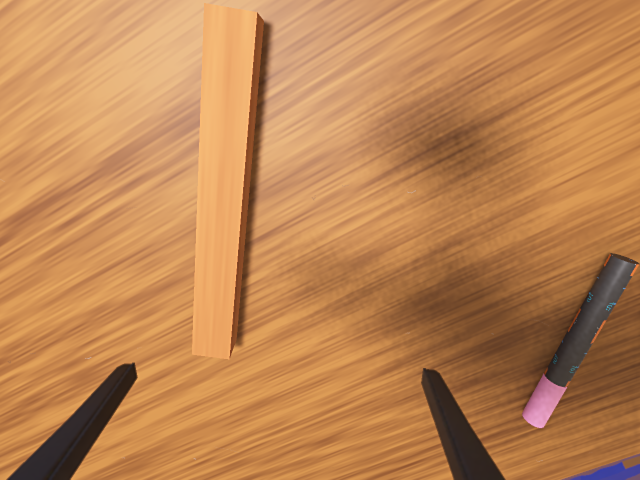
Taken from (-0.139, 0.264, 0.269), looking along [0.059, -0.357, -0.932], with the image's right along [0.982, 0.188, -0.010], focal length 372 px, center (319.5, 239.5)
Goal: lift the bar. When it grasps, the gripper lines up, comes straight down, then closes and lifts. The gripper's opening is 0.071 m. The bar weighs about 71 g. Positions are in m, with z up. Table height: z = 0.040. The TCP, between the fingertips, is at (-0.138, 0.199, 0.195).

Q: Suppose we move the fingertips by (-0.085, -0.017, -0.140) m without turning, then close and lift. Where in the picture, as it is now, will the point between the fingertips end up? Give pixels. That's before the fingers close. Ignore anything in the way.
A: (161, 210)

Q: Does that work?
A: No

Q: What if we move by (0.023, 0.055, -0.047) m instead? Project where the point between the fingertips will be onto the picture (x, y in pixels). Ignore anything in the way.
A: (393, 145)

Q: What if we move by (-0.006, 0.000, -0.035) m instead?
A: (273, 298)
